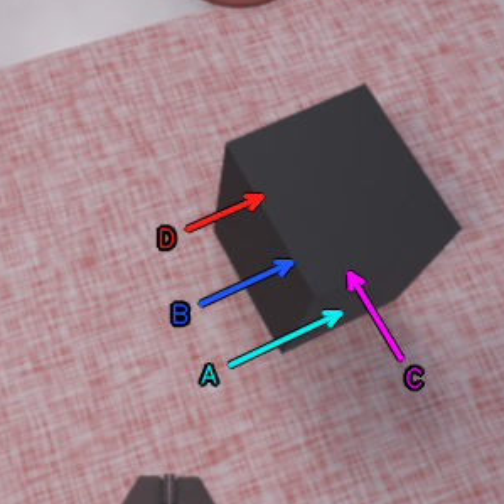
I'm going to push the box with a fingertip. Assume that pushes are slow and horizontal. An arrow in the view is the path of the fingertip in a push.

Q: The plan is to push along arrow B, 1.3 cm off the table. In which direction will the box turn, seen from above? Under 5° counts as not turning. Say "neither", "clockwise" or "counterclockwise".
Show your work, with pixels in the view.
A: The push goes from (201, 303) to (290, 262).
In the view, it goes mostly right.
The center of mass is at (320, 229). Projected to the push's height, it's at (307, 254).
The push's line passes through the center of mass.
Pushing right, through the center of mass, slides it with almost no turn.
Answer: neither
